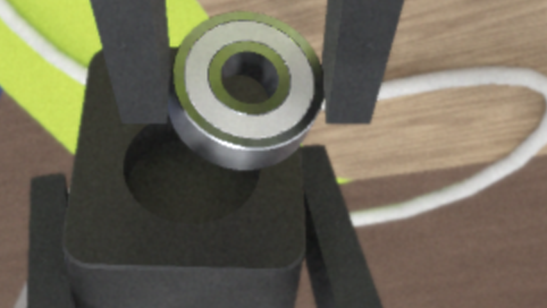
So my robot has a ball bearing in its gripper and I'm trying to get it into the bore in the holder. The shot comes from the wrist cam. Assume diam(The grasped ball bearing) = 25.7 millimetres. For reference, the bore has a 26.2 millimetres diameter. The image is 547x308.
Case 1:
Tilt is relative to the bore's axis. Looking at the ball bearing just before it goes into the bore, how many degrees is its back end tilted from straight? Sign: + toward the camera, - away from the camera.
+13°
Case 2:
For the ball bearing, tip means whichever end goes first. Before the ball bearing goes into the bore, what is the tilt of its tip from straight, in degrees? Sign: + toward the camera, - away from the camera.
-13°
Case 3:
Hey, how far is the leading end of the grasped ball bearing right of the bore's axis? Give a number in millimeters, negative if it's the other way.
8.5
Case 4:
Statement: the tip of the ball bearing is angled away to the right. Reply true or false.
false
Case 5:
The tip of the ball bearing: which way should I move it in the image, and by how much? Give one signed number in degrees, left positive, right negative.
-7°
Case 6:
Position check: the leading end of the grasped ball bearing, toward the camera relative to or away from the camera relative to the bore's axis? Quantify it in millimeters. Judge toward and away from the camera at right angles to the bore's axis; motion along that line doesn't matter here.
toward, 1.2 mm
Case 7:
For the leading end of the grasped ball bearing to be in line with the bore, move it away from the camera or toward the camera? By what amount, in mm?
away, 1.2 mm
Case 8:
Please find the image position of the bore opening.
[191, 164]
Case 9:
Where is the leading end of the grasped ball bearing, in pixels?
[240, 100]
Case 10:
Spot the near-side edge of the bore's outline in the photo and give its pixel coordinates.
[189, 223]
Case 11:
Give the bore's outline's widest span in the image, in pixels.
137 px
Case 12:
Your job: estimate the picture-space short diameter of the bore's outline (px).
111 px
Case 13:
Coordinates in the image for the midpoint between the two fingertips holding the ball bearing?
[246, 93]
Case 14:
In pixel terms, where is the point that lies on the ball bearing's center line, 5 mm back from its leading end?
[245, 87]
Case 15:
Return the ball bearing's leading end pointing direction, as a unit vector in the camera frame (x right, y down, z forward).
[-0.16, 0.45, 0.88]
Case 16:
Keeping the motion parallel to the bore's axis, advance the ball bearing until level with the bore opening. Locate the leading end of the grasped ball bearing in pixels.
[236, 171]
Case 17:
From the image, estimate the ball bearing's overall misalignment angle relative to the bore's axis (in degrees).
15 degrees
